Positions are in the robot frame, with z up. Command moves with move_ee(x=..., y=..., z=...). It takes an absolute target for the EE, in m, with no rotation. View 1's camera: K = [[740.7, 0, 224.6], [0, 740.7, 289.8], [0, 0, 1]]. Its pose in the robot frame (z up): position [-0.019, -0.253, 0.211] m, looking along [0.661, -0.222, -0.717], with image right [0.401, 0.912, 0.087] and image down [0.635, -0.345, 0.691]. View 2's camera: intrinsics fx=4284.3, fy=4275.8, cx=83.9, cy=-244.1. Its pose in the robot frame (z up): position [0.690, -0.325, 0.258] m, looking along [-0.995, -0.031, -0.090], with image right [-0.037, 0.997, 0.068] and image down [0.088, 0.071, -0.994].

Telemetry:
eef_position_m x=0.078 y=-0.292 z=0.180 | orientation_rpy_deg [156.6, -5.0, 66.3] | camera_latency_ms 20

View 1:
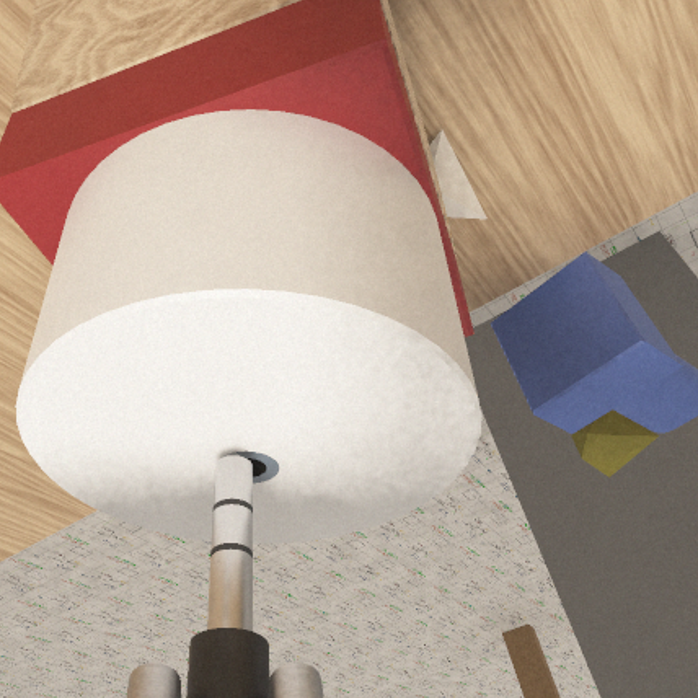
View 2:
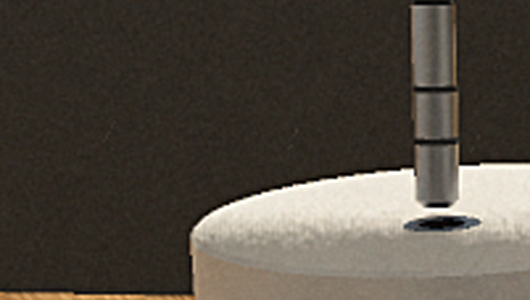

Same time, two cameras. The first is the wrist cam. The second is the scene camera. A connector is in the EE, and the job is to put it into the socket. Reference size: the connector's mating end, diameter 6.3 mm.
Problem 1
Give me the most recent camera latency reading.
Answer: 20 ms
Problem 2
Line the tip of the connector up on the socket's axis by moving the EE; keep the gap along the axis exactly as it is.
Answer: move_ee(x=0.083, y=-0.292, z=0.180)
